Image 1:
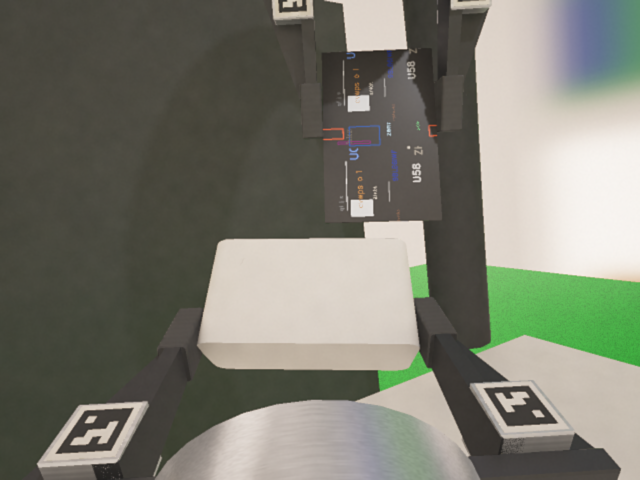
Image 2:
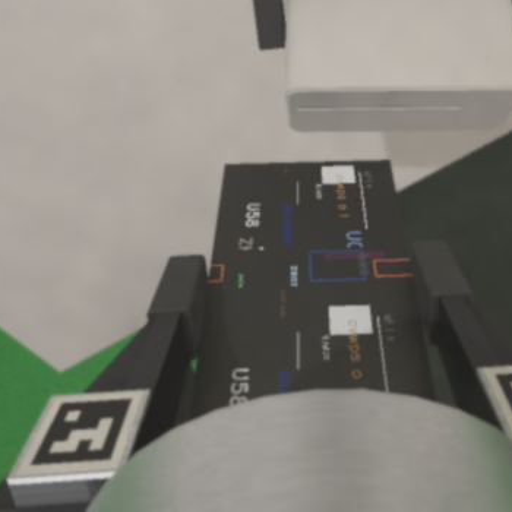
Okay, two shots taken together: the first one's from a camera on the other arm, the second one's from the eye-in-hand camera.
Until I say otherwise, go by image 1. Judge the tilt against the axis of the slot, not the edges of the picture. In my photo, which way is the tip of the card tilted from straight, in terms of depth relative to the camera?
Away from the camera
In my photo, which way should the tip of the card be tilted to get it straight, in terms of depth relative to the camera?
Toward the camera
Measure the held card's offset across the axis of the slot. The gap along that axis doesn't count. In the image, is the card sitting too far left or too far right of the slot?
Right
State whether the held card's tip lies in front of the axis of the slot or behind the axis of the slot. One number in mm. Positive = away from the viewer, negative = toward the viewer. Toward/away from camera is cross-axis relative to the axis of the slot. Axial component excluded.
3
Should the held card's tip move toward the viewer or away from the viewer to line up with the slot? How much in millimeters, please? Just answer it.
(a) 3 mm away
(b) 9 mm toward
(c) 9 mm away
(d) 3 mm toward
d
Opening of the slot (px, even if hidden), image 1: (330, 253)
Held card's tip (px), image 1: (383, 221)
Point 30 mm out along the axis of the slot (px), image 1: (330, 200)
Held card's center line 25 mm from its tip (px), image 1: (380, 169)
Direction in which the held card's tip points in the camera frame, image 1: [0.02, 0.99, -0.13]
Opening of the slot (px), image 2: (379, 108)
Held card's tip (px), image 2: (307, 162)
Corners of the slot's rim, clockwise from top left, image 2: (301, 107), (458, 106), (457, 108), (301, 109)
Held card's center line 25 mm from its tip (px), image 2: (309, 220)
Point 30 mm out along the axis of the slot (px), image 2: (384, 193)
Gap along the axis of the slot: 19 mm
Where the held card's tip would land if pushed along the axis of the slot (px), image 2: (307, 111)
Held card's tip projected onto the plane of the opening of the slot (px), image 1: (386, 255)
